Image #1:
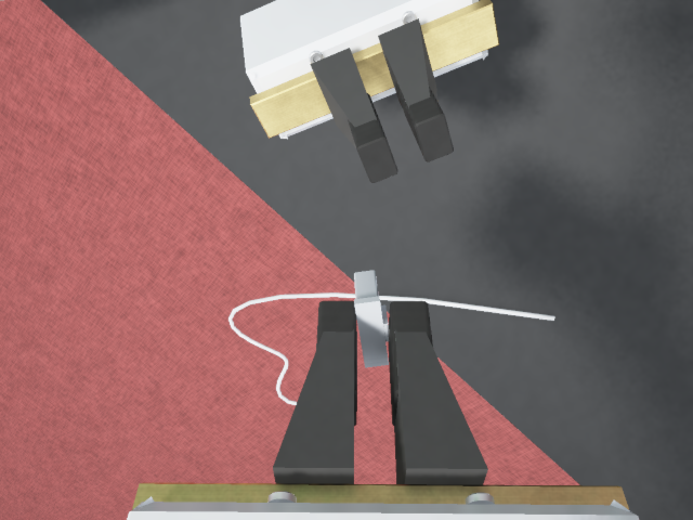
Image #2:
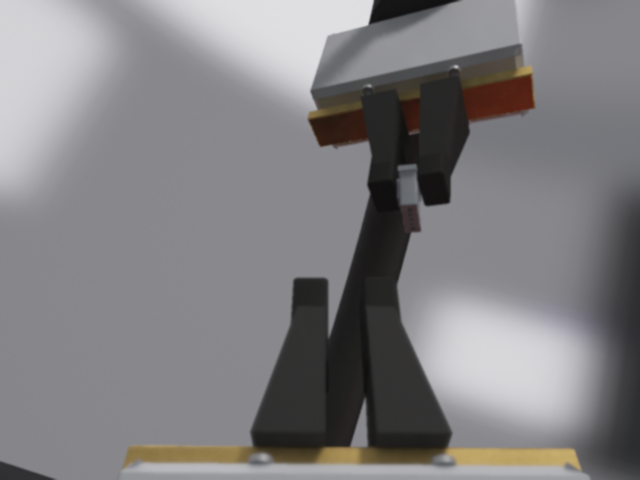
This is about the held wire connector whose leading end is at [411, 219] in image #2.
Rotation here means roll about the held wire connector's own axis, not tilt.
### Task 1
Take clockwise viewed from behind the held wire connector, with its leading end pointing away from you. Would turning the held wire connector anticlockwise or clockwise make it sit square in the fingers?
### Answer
clockwise
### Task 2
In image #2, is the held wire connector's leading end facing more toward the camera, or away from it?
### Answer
toward
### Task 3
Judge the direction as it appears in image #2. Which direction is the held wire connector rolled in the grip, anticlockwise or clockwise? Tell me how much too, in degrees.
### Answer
clockwise, 8 deg
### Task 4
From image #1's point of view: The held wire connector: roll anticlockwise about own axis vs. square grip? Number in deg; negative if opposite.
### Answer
8
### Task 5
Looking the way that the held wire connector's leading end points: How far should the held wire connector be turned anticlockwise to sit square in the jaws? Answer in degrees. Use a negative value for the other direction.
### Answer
-8
